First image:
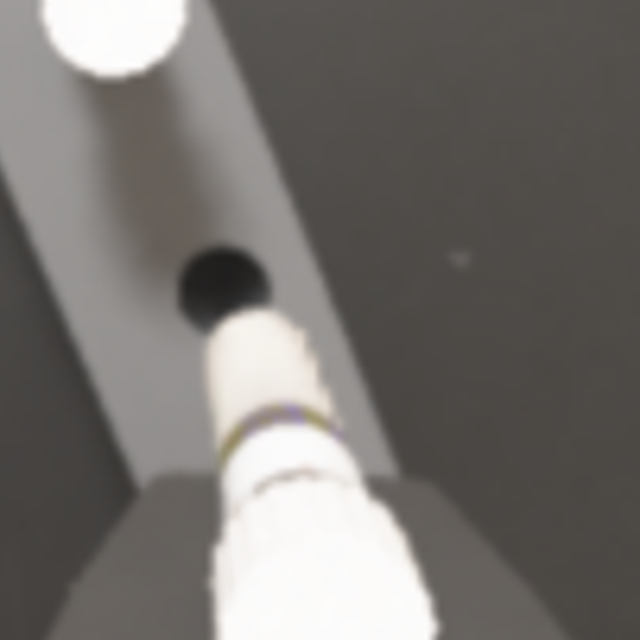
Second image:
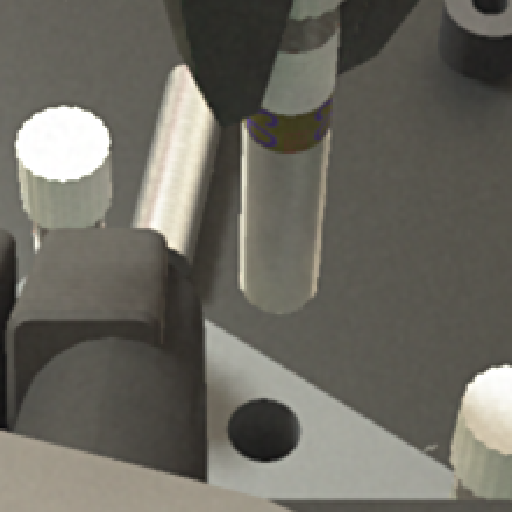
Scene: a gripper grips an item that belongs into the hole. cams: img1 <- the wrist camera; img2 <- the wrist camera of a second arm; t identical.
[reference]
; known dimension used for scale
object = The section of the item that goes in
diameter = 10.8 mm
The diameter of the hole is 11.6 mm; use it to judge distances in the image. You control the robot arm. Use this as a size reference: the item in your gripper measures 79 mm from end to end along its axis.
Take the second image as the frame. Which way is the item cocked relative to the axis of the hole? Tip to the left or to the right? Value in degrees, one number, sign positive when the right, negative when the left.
+1
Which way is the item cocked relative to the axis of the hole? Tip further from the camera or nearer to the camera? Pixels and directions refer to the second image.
further
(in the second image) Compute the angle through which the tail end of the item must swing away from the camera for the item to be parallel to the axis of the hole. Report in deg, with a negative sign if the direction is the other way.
+3
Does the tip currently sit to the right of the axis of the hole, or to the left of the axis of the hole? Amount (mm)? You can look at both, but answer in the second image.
0.4 mm right
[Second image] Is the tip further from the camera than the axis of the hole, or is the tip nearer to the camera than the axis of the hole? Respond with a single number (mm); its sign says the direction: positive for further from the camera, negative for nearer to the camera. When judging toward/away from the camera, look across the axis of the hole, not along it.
-0.7
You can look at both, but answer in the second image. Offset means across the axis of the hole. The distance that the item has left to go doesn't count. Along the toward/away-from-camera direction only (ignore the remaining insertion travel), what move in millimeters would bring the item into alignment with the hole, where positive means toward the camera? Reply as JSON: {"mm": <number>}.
{"mm": -0.7}
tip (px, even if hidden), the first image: [258, 362]
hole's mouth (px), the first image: [223, 292]
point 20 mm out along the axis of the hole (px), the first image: [239, 319]
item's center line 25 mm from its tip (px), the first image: [273, 423]
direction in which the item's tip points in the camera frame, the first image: [-0.01, -0.34, 0.94]
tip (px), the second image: [278, 283]
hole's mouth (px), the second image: [264, 430]
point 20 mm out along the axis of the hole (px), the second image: [269, 362]
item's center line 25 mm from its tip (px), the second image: [283, 182]
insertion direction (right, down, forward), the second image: [-0.01, 0.61, 0.79]
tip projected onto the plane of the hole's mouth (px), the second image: [266, 434]
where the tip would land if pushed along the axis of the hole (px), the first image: [223, 298]
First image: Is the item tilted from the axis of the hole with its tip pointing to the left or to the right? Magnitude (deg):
3 deg right
